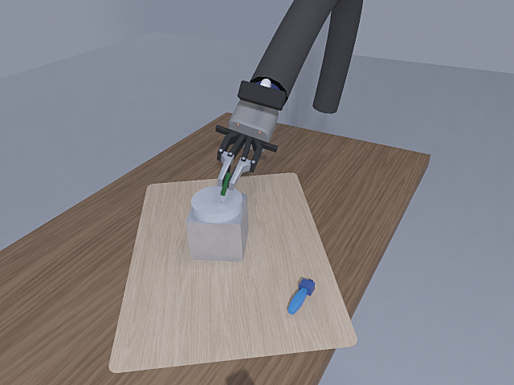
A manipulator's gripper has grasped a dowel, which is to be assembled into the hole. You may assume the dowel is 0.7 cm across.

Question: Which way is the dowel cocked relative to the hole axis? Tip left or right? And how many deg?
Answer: Left, 19.7 degrees

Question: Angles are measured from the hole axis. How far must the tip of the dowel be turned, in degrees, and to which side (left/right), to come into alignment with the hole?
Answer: 19.7 degrees, right

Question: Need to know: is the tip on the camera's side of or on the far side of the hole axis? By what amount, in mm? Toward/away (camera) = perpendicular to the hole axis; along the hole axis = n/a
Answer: Can't tell exactly from this view: somewhere between 7.0 mm to the camera's side and 4.0 mm to the far side. I'd look again from closer, or from another side.

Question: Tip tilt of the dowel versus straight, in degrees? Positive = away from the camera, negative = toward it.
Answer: -7.5°
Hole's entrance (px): [223, 201]
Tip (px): [222, 194]
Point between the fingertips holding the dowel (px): [225, 184]
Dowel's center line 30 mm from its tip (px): [228, 175]
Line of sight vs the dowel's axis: 66.0 degrees
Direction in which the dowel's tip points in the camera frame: [-0.29, 0.88, 0.38]
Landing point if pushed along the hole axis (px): [223, 201]
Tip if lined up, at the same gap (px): [223, 193]
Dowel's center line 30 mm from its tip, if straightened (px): [221, 176]
